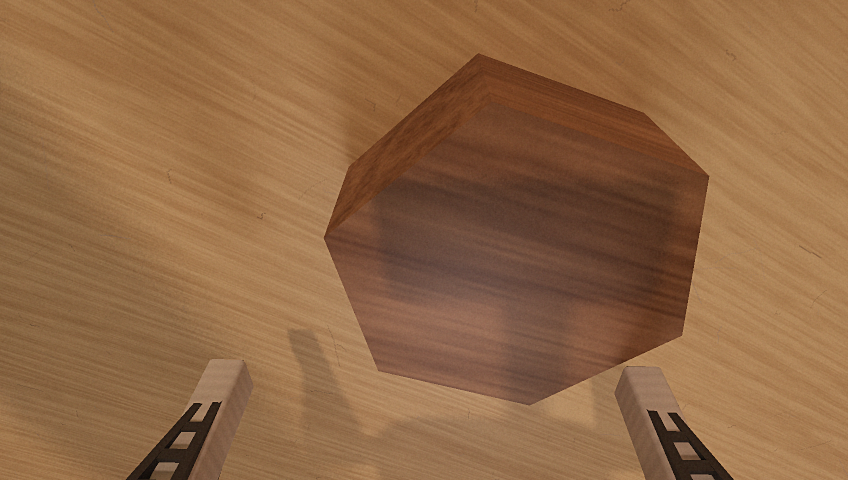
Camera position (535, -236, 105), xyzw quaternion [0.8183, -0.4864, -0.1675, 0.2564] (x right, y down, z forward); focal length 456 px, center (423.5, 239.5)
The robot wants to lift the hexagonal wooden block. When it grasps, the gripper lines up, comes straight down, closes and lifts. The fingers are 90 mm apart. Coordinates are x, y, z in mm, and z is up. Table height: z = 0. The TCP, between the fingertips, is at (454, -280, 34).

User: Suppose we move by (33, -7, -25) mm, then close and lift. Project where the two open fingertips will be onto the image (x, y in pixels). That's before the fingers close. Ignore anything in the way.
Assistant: (345, 230) and (697, 234)

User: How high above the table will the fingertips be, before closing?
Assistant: 9 mm

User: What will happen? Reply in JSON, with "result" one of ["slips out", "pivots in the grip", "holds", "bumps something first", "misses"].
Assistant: {"result": "holds"}
